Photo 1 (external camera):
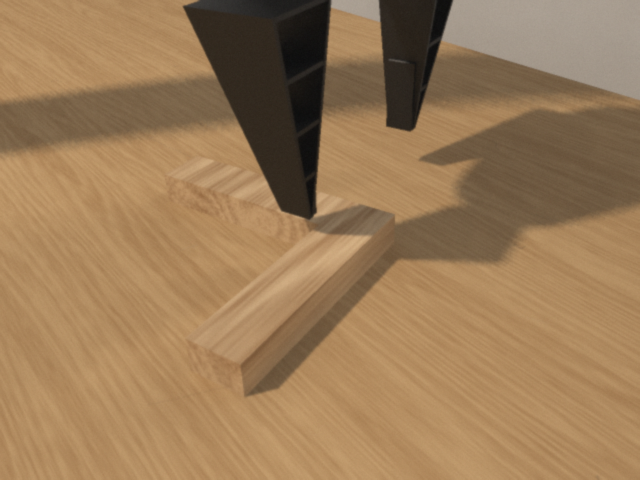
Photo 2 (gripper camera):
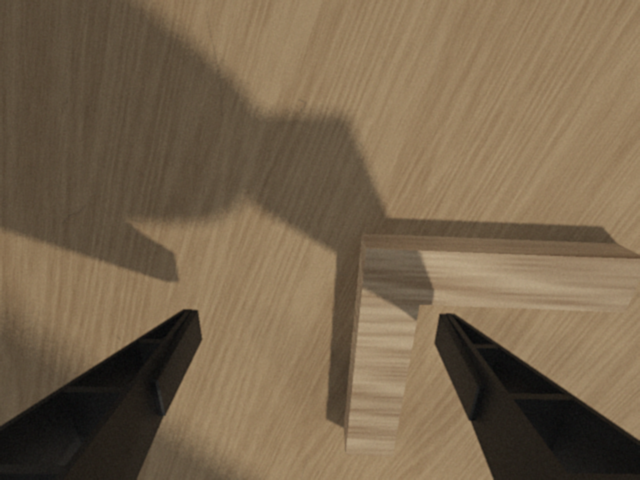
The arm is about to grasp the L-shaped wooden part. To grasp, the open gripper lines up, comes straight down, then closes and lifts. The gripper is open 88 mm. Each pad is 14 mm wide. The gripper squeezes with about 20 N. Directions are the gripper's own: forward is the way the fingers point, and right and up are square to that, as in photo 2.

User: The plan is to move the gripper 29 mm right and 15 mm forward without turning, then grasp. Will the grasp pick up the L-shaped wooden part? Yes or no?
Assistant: No

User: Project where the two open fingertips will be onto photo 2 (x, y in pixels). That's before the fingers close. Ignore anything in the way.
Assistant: (282, 304) and (495, 308)
